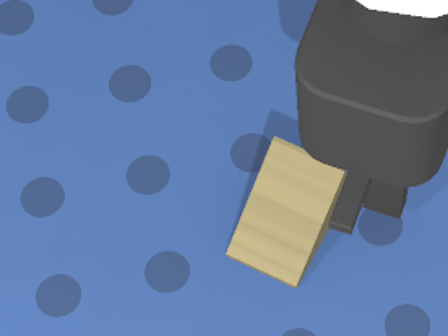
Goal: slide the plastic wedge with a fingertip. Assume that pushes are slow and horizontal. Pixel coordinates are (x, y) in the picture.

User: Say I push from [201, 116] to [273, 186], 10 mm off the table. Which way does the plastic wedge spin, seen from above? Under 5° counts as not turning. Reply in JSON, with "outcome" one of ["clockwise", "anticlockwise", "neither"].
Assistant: {"outcome": "neither"}
